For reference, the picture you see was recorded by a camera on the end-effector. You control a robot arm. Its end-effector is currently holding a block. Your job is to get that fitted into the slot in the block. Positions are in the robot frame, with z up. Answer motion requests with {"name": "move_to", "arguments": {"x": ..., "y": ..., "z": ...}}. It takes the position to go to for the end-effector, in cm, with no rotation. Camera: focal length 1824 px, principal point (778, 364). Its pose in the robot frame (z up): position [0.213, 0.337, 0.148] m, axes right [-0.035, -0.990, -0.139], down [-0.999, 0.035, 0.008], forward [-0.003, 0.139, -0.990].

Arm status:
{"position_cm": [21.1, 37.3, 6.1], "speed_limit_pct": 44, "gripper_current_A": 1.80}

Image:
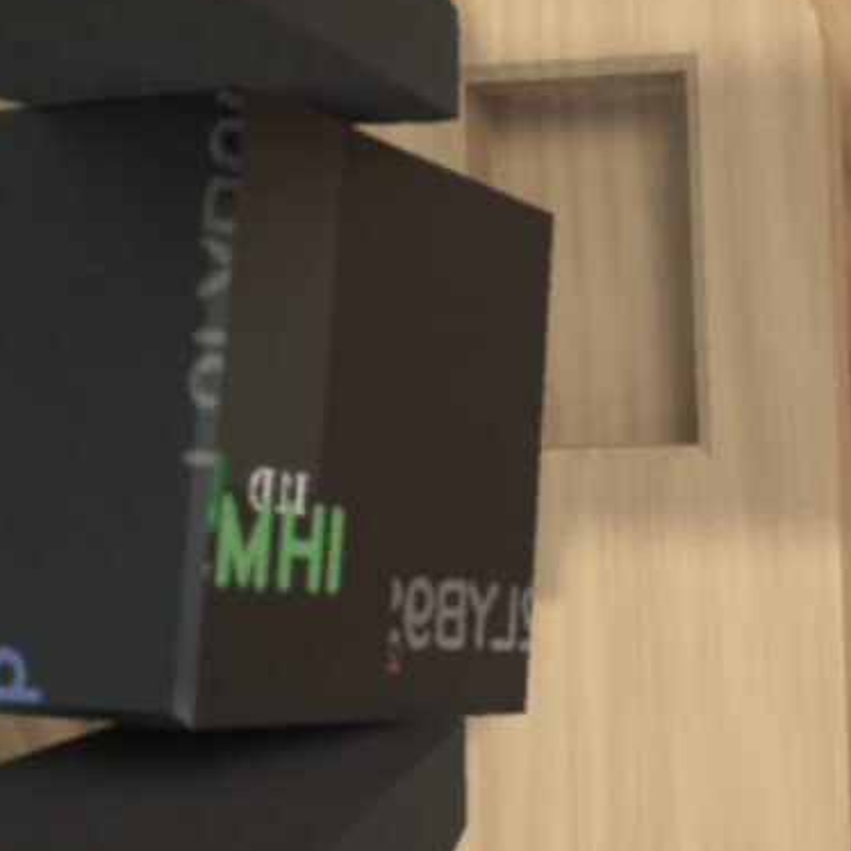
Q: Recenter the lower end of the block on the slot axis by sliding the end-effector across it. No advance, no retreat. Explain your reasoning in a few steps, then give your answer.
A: Now at [21.1, 37.3, 6.1]
Move by [1.3, 0.0, 0.0]
x: 21.1 + 1.3 = 22.4
y: 37.3 + 0.0 = 37.3
z: 6.1 + 0.0 = 6.1
Final answer: {"name": "move_to", "arguments": {"x": 22.4, "y": 37.3, "z": 6.1}}
